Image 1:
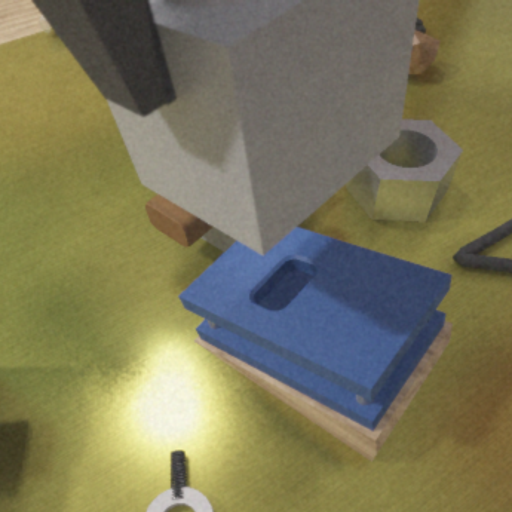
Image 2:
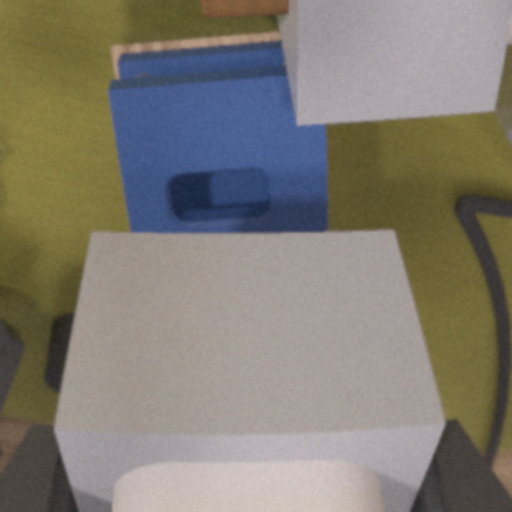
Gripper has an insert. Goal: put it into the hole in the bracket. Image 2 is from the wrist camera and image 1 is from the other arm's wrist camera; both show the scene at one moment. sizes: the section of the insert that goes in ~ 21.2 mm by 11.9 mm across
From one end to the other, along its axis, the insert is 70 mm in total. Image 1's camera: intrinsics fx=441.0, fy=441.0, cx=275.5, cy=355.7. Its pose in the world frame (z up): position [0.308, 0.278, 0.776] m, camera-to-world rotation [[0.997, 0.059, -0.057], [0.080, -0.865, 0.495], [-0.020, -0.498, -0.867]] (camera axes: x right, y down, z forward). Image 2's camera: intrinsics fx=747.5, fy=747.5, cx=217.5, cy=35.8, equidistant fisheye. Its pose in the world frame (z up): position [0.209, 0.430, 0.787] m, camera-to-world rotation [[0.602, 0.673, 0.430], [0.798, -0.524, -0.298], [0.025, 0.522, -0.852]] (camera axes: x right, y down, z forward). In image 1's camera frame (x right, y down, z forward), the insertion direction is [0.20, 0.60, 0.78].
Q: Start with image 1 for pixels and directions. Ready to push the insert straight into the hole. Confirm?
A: Not yet. Swing the insert's tail end 4.7° to the left and 6.3° away from the viewer, pivoting on its tip. Twist it 5.0° anticlockwise, as seen from its tail end. Shift the insert 2.3 mm to the left and 2.5 mm toward the viewer. Then push it straight in.
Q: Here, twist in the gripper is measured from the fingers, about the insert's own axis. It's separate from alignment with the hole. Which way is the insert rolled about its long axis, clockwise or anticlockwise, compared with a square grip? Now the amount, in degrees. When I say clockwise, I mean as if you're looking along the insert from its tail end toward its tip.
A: 0.0°
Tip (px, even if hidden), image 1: [276, 213]
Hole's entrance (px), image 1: [284, 281]
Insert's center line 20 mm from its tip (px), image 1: [268, 144]
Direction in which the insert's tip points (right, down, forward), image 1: [0.10, 0.53, 0.84]
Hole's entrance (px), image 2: [220, 198]
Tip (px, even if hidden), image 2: [239, 255]
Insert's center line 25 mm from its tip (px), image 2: [242, 356]
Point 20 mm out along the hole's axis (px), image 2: [221, 251]
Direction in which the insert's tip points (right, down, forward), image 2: [0.00, -0.45, 0.89]
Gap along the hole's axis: 22.1 mm
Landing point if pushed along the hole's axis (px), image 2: [236, 196]
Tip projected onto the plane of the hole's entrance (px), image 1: [290, 274]
